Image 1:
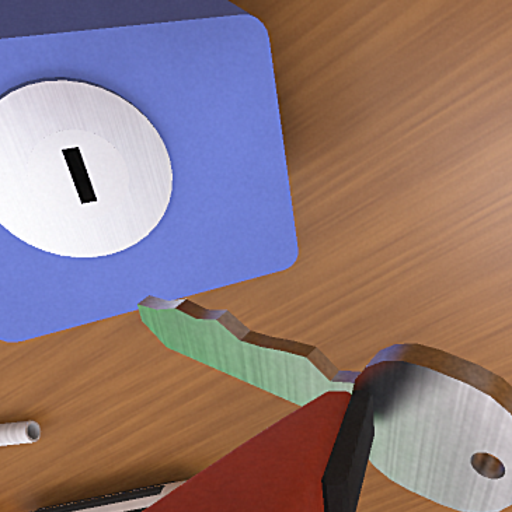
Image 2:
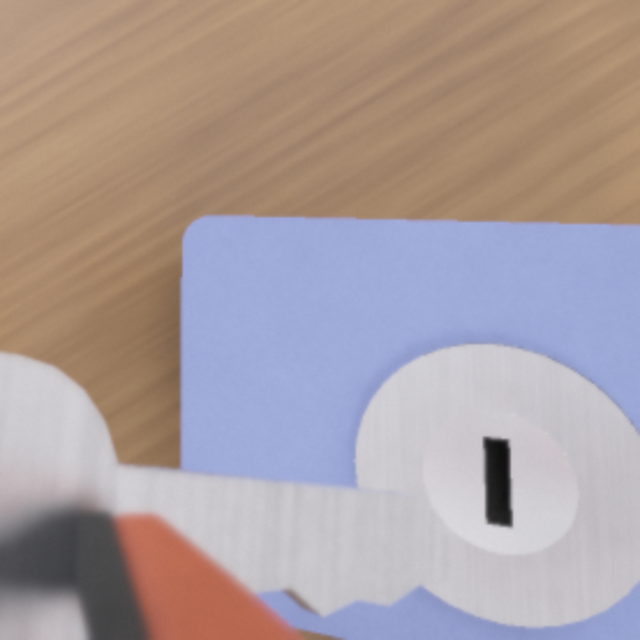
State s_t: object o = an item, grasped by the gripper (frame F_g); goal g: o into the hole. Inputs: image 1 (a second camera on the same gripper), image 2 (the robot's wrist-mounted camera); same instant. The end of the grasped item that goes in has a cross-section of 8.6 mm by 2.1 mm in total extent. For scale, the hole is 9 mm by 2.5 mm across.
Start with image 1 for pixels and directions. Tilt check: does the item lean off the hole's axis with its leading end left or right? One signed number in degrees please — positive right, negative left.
-33
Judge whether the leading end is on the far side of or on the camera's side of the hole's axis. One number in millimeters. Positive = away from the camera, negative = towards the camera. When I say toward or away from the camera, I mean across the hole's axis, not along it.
0.9
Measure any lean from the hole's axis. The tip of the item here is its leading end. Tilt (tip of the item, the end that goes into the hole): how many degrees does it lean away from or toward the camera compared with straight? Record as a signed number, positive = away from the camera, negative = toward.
-12°
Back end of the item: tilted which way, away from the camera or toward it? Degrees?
Away from the camera, 12°
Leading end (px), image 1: [145, 307]
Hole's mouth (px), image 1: [80, 175]
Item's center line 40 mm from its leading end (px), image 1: [439, 433]
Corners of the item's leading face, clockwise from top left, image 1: [137, 304], [149, 295], [153, 311], [141, 320]
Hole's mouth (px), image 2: [497, 481]
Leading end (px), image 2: [440, 557]
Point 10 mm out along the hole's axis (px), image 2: [487, 497]
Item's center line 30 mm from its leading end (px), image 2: [99, 532]
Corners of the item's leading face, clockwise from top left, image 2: [429, 536], [452, 542], [451, 579], [428, 572]
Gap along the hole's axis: 41.9 mm
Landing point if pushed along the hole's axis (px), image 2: [498, 473]
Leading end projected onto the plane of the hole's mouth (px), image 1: [81, 181]
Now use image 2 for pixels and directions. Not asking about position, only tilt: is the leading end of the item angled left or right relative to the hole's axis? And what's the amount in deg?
Right, 33°
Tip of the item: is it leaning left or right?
Right.
